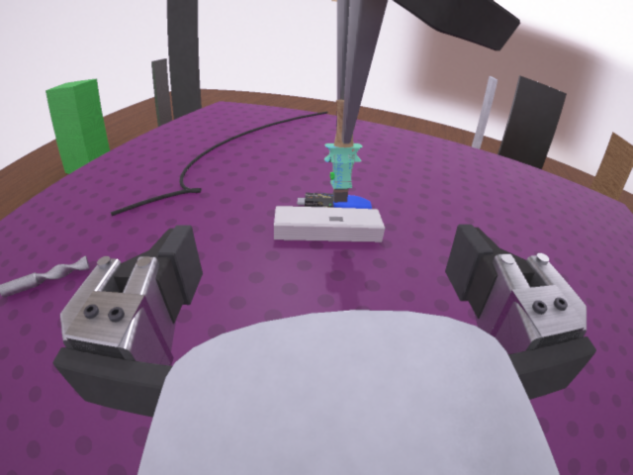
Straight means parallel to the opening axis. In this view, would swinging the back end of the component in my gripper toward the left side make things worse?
Yes
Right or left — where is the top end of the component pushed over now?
It is pushed over to the left.
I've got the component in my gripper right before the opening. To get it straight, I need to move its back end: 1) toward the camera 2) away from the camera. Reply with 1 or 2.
1
